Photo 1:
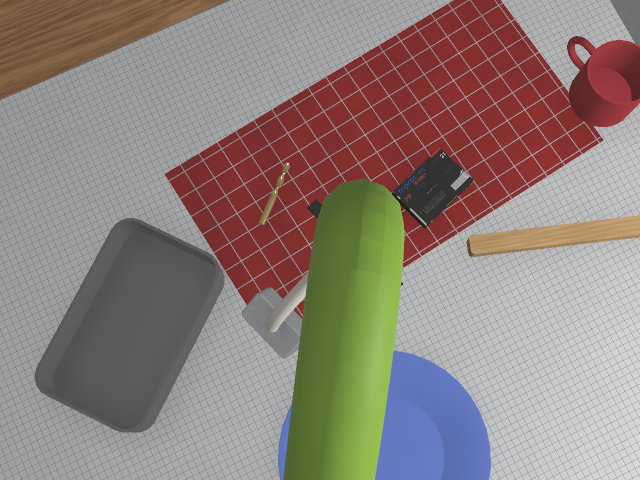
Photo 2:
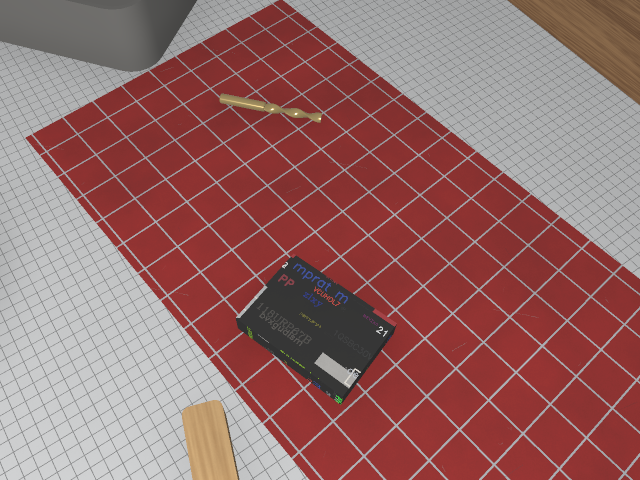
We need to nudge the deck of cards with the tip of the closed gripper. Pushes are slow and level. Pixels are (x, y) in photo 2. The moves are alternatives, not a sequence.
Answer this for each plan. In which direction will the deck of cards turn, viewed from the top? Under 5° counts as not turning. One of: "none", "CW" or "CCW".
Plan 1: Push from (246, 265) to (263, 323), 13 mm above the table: CCW
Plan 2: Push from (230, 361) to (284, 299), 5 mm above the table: CW
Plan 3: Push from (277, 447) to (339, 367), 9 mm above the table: CCW
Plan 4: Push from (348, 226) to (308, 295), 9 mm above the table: CCW
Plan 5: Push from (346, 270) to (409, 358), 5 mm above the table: CW
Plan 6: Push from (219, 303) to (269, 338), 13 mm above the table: CCW
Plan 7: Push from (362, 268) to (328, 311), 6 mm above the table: none
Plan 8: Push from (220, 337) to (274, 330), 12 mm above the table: CW
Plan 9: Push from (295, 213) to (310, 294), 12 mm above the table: CCW
